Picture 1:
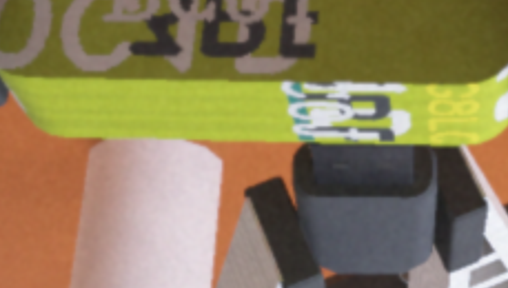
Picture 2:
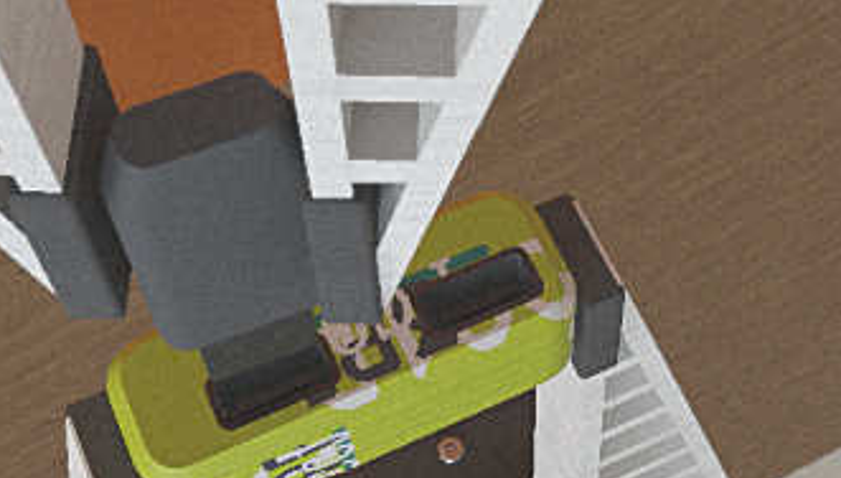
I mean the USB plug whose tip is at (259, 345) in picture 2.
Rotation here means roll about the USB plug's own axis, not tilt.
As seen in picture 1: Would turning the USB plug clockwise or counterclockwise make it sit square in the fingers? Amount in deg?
counterclockwise, 24°

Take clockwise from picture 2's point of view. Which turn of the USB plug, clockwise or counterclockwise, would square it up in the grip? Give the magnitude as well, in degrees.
clockwise, 24°

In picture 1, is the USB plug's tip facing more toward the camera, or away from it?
toward

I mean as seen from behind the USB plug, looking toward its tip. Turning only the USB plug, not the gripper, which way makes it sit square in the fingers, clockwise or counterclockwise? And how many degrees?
clockwise, 24°

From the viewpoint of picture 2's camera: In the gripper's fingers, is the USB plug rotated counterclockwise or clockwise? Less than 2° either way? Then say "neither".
counterclockwise
